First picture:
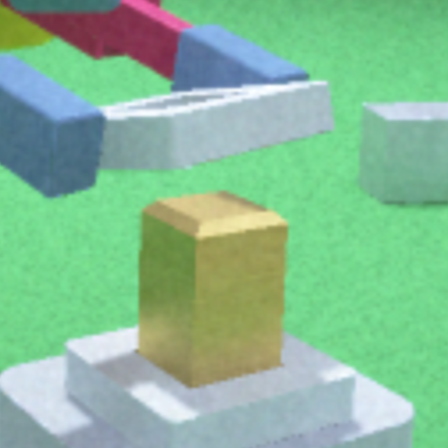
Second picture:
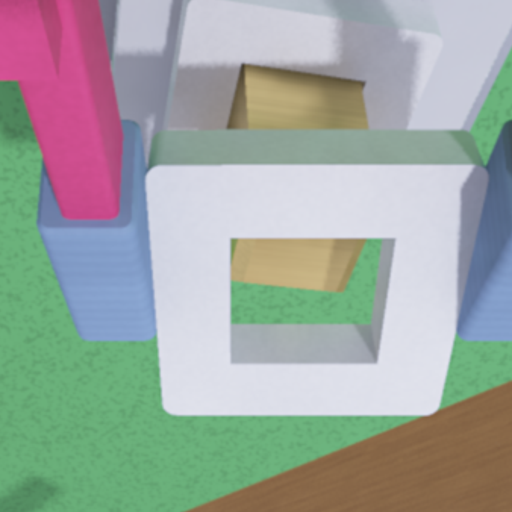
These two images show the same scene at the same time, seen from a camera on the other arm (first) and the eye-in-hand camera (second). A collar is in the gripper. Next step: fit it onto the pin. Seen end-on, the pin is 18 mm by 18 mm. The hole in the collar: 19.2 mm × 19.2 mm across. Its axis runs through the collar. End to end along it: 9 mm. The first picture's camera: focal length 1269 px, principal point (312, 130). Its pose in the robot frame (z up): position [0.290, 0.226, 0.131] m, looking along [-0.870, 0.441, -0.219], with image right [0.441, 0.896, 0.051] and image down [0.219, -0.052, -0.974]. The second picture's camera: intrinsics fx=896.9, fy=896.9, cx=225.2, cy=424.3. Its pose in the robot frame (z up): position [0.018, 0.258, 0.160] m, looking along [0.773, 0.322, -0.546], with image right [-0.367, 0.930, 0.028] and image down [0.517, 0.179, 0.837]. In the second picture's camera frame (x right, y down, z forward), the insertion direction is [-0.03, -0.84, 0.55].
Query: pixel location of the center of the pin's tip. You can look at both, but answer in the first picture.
(214, 205)
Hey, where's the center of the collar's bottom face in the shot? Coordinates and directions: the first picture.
(185, 150)
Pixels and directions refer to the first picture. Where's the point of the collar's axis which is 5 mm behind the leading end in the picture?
(181, 122)
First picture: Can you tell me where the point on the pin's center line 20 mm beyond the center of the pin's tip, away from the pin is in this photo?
(218, 89)
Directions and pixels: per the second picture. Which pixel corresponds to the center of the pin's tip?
(302, 253)
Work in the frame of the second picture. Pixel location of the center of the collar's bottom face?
(304, 265)
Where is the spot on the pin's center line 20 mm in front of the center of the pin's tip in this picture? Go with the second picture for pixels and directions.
(313, 368)
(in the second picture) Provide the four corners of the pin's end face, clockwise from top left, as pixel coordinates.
(264, 211), (365, 223), (335, 292), (243, 282)
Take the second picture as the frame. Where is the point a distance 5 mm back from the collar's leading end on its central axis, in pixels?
(306, 288)
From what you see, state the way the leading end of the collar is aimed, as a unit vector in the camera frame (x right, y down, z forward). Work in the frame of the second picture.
[0.01, -0.70, 0.71]
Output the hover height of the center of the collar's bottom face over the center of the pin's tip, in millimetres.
8.3 mm
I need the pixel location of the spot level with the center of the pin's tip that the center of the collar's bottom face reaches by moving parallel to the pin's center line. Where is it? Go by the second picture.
(299, 219)
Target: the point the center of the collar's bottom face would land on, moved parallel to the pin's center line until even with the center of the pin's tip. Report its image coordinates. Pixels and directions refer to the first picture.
(184, 197)
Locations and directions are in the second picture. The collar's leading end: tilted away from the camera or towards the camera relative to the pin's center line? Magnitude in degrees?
Away, 12.5°
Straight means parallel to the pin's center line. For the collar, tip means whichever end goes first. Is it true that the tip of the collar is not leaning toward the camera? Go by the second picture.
Yes
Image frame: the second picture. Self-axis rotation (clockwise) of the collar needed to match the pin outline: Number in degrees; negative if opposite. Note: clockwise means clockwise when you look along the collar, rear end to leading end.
11.0
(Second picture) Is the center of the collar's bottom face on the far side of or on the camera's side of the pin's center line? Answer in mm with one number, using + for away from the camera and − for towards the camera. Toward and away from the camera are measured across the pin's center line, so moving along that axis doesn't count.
-6.7
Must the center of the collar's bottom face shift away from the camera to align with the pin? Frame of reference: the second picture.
Yes
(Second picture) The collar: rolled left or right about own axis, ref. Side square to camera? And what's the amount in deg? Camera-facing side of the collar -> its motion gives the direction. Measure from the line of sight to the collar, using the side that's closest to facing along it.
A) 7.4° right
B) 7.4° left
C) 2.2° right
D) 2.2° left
A
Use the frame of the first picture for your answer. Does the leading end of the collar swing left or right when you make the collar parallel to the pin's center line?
Left
